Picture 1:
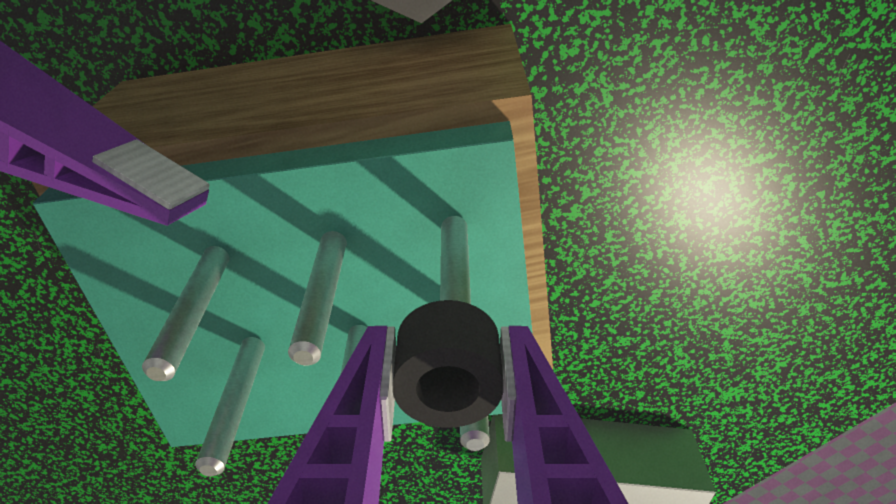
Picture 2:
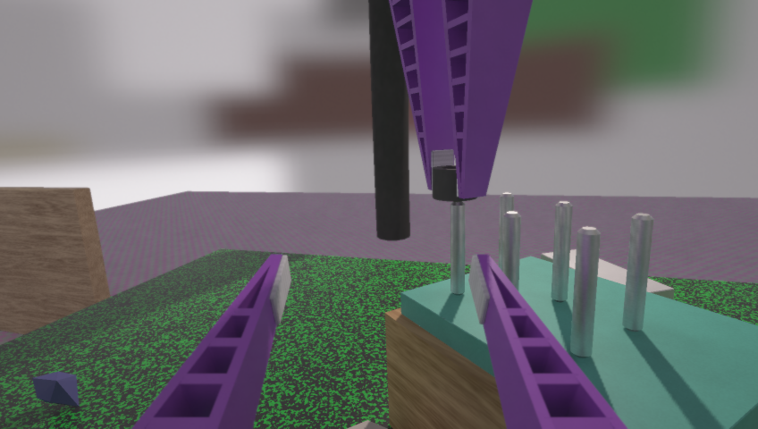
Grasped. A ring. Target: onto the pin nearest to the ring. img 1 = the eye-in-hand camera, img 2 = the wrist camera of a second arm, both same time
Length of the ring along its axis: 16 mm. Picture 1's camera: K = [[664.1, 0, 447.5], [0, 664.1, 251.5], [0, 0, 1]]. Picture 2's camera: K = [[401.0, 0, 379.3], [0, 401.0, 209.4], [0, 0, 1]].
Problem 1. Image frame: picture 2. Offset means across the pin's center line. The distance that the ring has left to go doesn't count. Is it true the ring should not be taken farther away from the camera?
No

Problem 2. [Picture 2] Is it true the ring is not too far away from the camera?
Yes

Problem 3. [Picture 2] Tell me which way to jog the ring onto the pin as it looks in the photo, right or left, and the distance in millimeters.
Right, 1.4 millimeters
